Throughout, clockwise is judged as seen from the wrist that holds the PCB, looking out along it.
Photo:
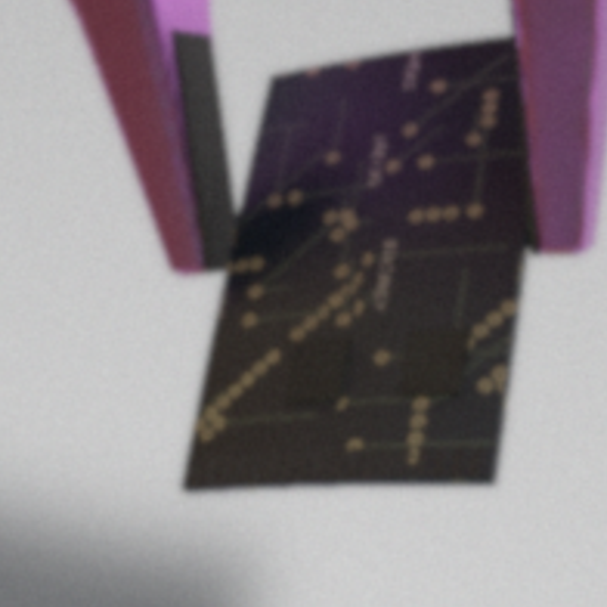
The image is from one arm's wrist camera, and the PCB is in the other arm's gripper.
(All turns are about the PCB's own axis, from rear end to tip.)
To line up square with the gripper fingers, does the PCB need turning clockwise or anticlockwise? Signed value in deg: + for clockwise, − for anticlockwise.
-8

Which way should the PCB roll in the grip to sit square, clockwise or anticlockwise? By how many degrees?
8° anticlockwise
